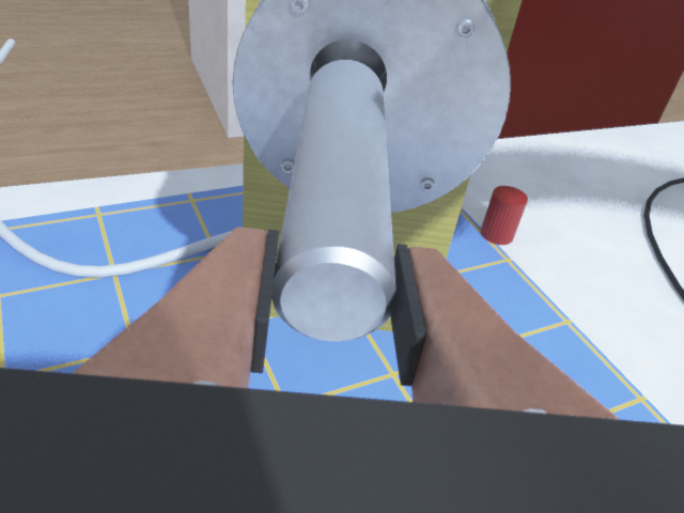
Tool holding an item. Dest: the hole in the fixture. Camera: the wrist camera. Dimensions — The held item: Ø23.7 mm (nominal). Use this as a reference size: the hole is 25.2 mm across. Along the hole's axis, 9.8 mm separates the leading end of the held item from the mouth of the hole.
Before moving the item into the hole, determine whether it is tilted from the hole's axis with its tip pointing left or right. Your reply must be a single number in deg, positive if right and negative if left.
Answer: -2
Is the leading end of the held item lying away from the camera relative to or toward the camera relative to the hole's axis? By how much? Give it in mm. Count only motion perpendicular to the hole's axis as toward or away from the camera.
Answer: away, 1.2 mm
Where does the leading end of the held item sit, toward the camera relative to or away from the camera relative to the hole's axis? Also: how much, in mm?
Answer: away, 1.2 mm
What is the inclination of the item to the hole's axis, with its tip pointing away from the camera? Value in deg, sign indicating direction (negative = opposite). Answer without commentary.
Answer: +2
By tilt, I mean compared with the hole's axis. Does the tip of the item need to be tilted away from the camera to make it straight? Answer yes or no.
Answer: no
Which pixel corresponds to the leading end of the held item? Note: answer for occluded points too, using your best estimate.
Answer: [345, 94]
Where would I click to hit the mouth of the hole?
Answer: [348, 78]
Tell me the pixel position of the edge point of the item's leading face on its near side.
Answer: [349, 64]
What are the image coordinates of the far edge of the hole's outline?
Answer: [343, 113]
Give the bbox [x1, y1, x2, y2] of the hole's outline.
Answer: [309, 39, 386, 114]
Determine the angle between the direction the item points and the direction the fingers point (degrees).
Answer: 6 degrees
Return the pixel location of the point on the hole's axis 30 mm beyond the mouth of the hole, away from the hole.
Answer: [342, 121]
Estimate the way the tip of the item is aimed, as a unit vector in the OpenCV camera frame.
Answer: [0.02, -0.61, 0.79]
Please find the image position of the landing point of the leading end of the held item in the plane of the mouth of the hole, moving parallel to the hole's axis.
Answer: [347, 81]
